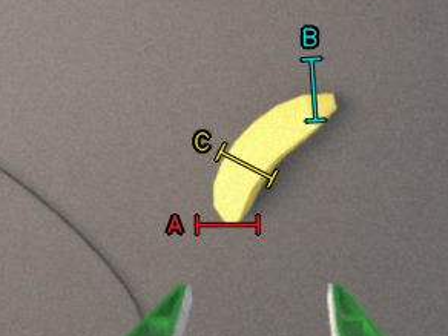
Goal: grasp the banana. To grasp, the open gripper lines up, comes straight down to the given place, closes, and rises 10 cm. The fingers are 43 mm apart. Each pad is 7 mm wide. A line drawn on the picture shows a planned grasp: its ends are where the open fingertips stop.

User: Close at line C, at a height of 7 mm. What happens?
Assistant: It's held firmly, and lifts cleanly.
